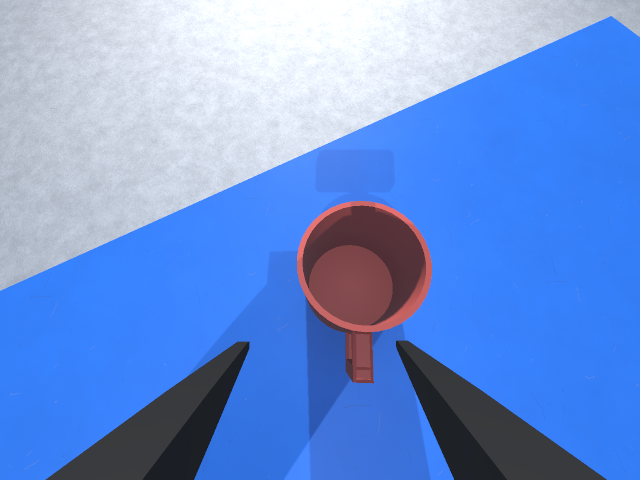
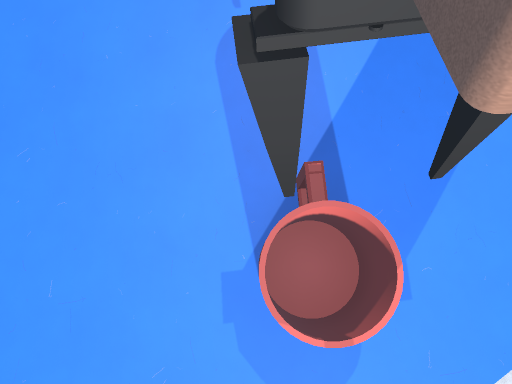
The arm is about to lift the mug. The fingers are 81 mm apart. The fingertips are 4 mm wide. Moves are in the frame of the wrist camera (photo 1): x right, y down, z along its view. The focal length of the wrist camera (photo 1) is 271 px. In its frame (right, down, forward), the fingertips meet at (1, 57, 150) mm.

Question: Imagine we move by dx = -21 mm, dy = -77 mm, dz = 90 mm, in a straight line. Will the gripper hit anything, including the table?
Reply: Yes

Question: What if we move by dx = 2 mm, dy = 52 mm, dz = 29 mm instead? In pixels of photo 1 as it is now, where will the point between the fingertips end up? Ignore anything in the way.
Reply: (324, 406)

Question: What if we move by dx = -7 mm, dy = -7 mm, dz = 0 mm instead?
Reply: (310, 330)

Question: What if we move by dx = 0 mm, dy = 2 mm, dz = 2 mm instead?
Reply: (322, 345)

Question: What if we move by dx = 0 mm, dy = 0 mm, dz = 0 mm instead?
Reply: (322, 344)
